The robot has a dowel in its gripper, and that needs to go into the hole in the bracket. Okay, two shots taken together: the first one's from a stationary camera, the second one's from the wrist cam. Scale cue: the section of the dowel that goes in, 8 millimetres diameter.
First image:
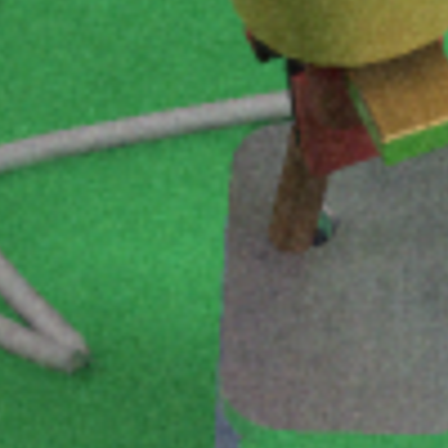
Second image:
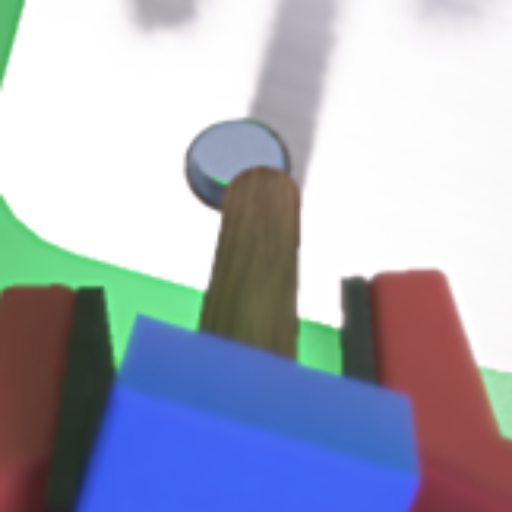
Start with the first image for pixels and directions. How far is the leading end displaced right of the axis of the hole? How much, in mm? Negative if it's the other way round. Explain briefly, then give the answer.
Leading end at [291, 236], hole at [306, 223]
Gap along the axis ≈ 0.8 mm
Pushed straight in, it lands at [290, 239]
Its miss has a component of 15.1 px left
Scale that way ≈ 5.84 px/mm
Offset = 15.1 / 5.84 = 2.6 mm
Final answer: -2.6
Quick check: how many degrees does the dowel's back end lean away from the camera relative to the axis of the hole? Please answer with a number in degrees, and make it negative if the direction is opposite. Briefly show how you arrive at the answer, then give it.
Leading end at [291, 236]
10 mm back along its center line: [300, 195]
If it were straight, that would be at [292, 198]
The difference has a component of 3.4 px farther from the camera
At about 4.54 px/mm, that's 3.4 / 4.54 = 0.7 mm
Its back end leans asin(0.7 / 10) = 4° that way, so its leading end points closer to the camera
Final answer: 4
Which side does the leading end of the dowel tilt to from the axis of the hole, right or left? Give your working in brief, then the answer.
Leading end at [291, 236]
10 mm back along its center line: [300, 195]
If it were straight, that would be at [292, 198]
The difference has a component of 8.1 px right
At about 5.95 px/mm, that's 8.1 / 5.95 = 1.4 mm
Its back end leans asin(1.4 / 10) = 8° that way, so its leading end points left
Final answer: Left
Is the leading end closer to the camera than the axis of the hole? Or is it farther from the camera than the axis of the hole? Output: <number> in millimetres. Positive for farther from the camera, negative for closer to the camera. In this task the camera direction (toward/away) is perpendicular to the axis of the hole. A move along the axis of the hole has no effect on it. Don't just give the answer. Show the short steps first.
The first image: leading end at [291, 236], hole at [306, 223]
The second image: leading end at [262, 205], hole at [236, 168]
Let g be the gap along the axis, d the offset away from the first image's camera, and s the offset to the right in the first image
s ≈ -2.6 mm
In the first image it looks -2.2 mm out along the axis: 0.64 g + 0.77 d = -2.2
In the second image it looks 2.8 mm across the axis (right is positive): -0.97 d + 0.26 s = 2.8
Solving: g = 0.9 mm, d = -3.6 mm
Final answer: -3.6
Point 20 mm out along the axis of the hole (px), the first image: [309, 146]
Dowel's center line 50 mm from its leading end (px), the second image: [236, 434]
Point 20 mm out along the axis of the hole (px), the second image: [230, 269]
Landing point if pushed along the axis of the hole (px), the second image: [263, 201]
